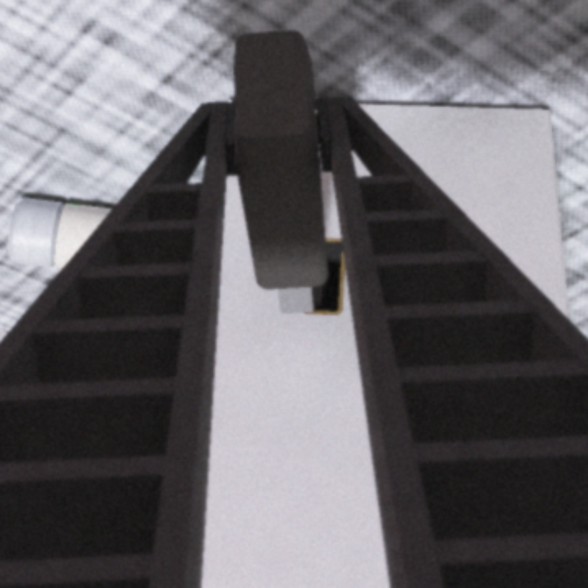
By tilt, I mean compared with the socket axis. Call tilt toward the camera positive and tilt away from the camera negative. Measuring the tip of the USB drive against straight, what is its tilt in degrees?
-6°

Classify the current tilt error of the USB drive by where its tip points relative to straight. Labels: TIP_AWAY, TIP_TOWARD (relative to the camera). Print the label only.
TIP_AWAY

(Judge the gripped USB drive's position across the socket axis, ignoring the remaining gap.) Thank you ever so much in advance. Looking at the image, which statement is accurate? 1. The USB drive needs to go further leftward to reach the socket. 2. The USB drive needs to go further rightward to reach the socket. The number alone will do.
2

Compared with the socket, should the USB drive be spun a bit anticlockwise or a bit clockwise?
clockwise

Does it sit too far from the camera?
No.
